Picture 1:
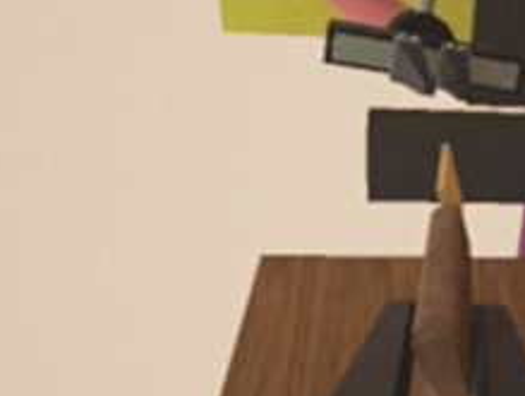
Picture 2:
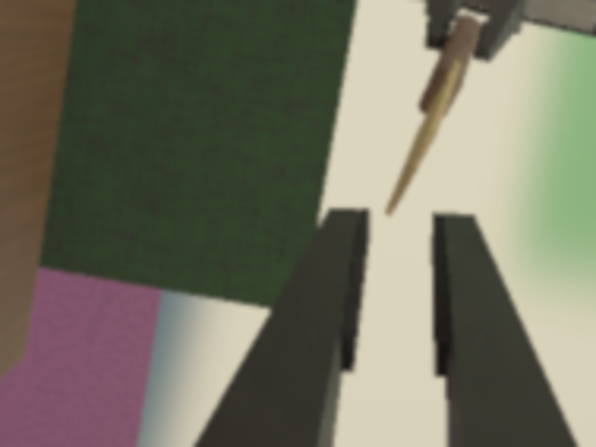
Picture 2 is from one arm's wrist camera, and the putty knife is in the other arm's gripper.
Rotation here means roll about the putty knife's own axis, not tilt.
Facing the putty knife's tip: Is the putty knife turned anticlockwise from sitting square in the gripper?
No

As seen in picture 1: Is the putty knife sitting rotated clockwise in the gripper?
No

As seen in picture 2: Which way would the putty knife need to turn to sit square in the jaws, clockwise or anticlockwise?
Anticlockwise
